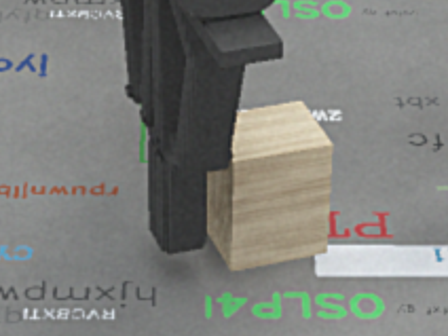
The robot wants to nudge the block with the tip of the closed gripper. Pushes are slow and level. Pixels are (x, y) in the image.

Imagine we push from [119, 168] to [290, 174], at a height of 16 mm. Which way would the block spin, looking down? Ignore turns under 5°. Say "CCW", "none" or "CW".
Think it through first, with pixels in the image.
In the image, it goes mostly right.
The center of mass is at [266, 185]. Projected to the push's height, it's at [266, 199].
The push's line passes above the center of mass.
Pushing right, above the center of mass, turns it clockwise.
Answer: CW
